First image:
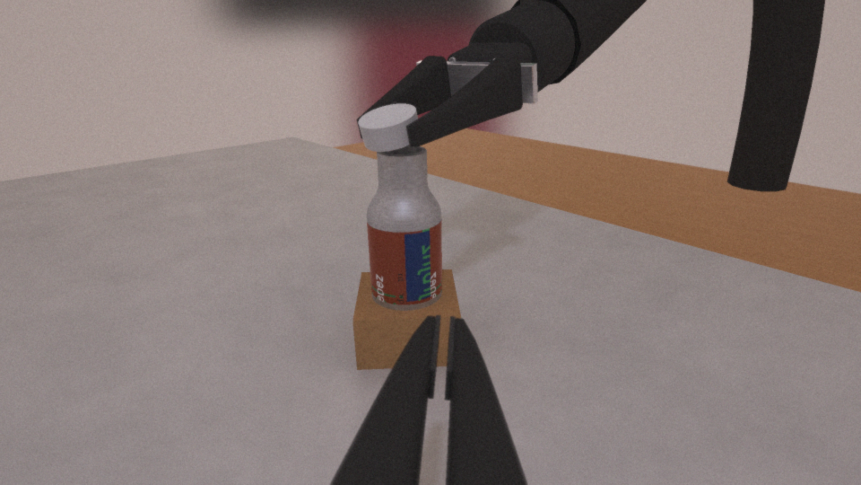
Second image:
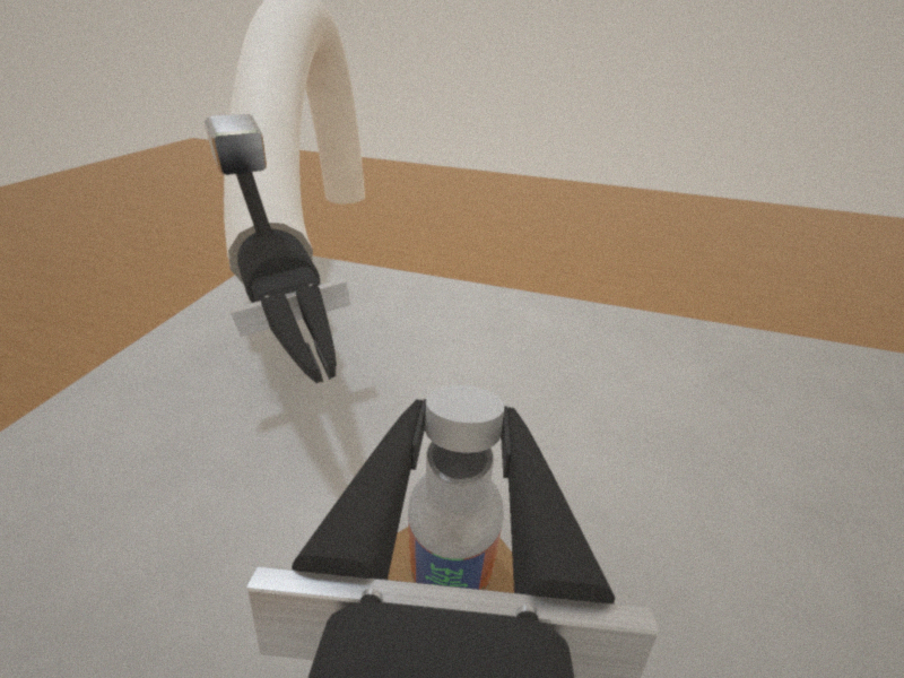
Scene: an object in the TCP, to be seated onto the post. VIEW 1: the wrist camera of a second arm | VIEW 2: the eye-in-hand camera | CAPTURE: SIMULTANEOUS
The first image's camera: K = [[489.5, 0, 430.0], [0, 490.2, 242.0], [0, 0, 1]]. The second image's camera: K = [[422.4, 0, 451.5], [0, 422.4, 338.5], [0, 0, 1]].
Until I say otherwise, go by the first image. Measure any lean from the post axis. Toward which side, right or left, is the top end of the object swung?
left
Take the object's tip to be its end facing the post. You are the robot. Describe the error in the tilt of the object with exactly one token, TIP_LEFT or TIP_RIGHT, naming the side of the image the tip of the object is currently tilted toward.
TIP_RIGHT
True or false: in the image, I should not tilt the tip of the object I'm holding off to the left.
False
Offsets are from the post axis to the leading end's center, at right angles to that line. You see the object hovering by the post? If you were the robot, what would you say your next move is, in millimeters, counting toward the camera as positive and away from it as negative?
-5.0 mm
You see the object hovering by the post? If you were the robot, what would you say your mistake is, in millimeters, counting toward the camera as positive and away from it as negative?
+5.0 mm
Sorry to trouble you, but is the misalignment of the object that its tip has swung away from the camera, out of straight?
Yes
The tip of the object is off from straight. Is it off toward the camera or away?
away
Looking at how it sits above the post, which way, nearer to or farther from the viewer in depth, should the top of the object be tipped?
Away from the viewer
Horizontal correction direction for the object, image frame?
right
